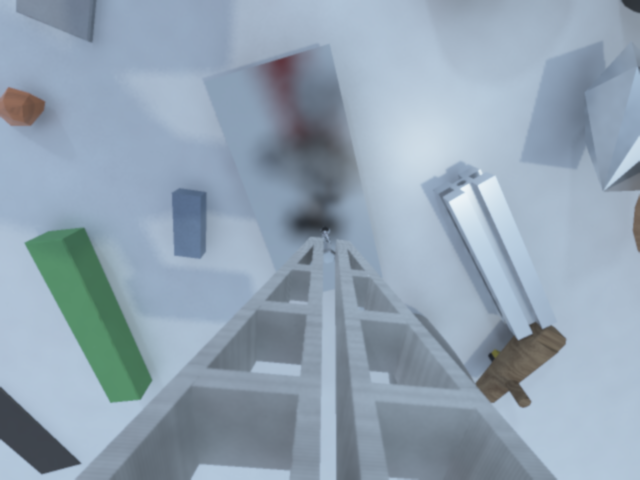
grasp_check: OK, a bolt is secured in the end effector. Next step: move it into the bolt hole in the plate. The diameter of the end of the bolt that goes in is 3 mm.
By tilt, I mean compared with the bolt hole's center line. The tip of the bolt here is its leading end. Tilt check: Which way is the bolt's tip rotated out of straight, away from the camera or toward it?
The tip is rotated 6° toward the camera.

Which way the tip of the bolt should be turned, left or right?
It should be turned to the right.

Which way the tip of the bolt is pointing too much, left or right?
It points too much to the left.

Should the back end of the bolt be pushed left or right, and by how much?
Left, 3°

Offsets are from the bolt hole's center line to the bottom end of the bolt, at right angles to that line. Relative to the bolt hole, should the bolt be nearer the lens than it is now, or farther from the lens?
Farther

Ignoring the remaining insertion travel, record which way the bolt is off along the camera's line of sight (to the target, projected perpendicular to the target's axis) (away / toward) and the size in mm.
Toward, 5.1 mm
